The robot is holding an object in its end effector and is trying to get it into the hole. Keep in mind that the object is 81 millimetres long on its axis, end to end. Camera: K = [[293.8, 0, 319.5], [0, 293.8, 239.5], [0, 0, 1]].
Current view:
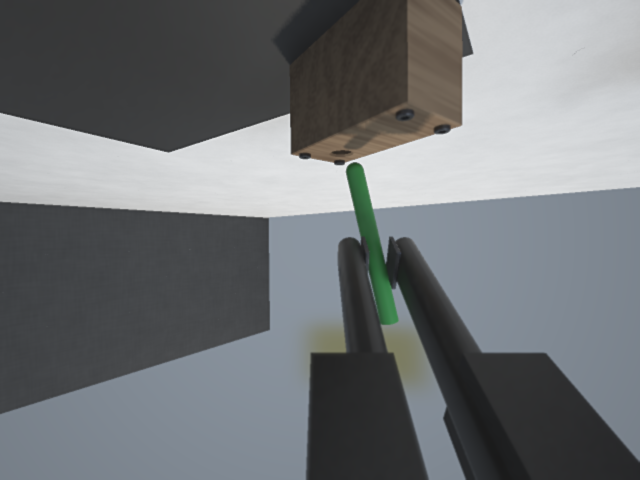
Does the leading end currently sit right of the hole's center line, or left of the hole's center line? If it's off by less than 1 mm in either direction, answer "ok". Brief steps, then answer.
Leading end at x=352, y=162, hole at x=341, y=153
Gap along the axis ≈ 6.5 mm
Pushed straight in, it lands at x=352, y=149
Its miss has a component of 11.2 px right
Scale that way ≈ 1.98 px/mm
Offset = 11.2 / 1.98 = 5.7 mm
=> right

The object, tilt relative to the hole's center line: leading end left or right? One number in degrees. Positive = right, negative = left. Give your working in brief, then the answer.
Leading end at x=352, y=162
50 mm back along its center line: x=375, y=260
If it were straight, that would be at x=353, y=263
The difference has a component of 22.0 px right
At about 2.03 px/mm, that's 22.0 / 2.03 = 10.8 mm
Its back end leans asin(10.8 / 50) = 12° that way, so its leading end points left
=> -12

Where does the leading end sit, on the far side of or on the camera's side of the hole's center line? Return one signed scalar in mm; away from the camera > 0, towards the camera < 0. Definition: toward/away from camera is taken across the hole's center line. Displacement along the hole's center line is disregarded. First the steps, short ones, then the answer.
Leading end at x=352, y=162, hole at x=341, y=153
Gap along the axis ≈ 6.5 mm
Pushed straight in, it lands at x=352, y=149
Its miss has a component of 3.9 px towards the camera
Scale that way ≈ 0.57 px/mm
Offset = 3.9 / 0.57 = 6.8 mm
=> -6.8

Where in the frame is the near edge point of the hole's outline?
x=341, y=150

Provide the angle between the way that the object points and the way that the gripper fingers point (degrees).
64°

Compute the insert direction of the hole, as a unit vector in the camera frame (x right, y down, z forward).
[-0.01, -1.00, -0.01]
